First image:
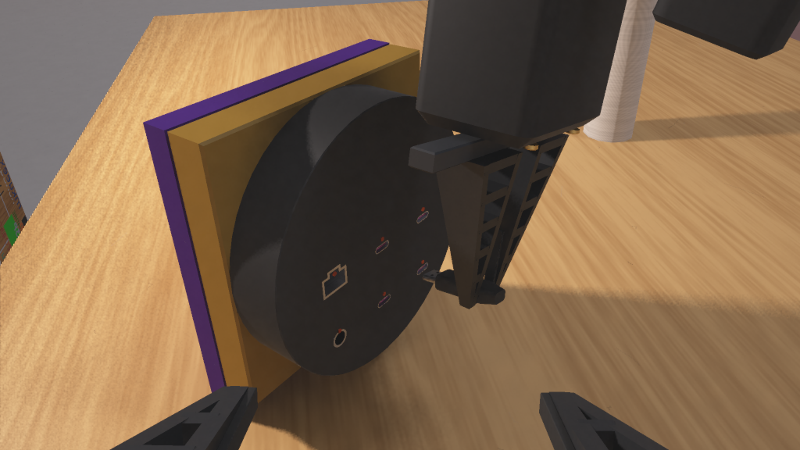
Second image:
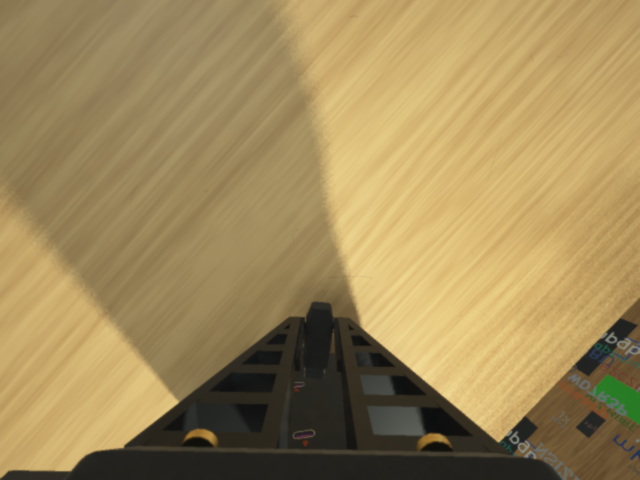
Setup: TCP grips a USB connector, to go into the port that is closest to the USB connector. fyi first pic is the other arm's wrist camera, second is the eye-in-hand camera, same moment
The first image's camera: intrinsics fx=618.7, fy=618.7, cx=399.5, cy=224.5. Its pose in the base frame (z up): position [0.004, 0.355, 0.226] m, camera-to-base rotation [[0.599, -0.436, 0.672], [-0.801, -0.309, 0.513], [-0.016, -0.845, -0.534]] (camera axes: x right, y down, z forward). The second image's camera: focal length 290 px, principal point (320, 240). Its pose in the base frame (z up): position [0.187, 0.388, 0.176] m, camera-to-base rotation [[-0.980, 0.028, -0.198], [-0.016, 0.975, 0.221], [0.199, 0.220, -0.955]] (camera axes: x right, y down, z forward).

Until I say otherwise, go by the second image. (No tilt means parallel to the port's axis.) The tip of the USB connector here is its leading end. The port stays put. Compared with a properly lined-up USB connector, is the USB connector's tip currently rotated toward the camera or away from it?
The tip is rotated 8° away from the camera.
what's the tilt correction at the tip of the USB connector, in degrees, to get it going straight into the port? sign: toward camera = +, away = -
+8°
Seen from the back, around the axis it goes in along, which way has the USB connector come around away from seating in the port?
Clockwise
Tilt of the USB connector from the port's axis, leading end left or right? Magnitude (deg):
4° left
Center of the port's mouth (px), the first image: (382, 247)
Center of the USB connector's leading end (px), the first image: (428, 274)
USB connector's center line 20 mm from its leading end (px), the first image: (470, 287)
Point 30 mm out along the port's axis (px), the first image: (441, 271)
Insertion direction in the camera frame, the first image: [-0.80, -0.31, 0.51]
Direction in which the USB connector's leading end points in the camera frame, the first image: [-0.76, -0.20, 0.61]
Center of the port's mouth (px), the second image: (303, 434)
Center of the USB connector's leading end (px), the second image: (313, 376)
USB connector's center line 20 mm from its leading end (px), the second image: (318, 335)
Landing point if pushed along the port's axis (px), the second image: (313, 431)
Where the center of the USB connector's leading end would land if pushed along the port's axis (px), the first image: (376, 252)
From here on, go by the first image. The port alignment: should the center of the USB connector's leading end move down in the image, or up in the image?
Up
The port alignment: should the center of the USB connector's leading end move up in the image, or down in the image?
Up
